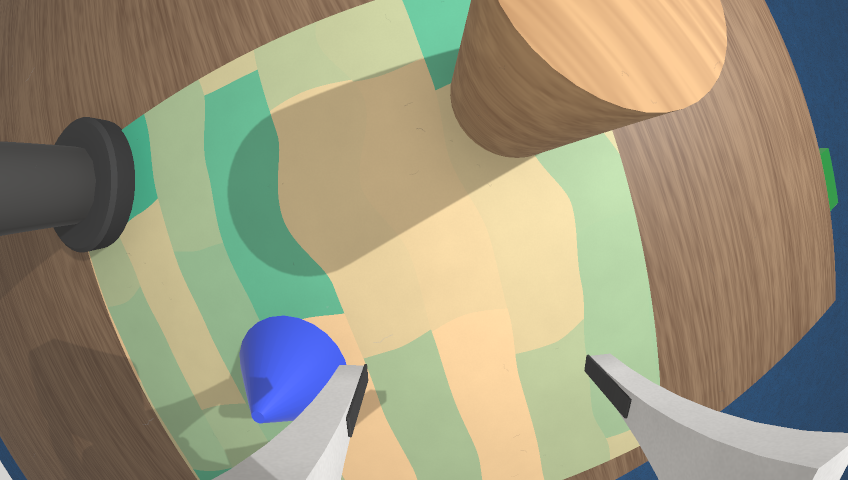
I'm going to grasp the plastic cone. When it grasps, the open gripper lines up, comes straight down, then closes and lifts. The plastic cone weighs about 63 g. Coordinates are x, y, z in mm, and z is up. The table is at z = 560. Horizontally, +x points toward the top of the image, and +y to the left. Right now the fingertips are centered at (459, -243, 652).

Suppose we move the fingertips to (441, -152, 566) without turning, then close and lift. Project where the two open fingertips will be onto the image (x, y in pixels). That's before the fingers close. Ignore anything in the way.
(235, 319) and (343, 323)

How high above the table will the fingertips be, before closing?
6 mm

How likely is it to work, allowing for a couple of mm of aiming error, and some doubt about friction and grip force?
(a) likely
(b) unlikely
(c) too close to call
b

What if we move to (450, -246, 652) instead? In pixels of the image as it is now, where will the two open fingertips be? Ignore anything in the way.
(381, 399) and (590, 387)

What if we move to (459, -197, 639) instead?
(243, 344) and (431, 351)

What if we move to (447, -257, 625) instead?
(419, 367) and (587, 357)

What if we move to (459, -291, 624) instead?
(514, 334) and (660, 321)
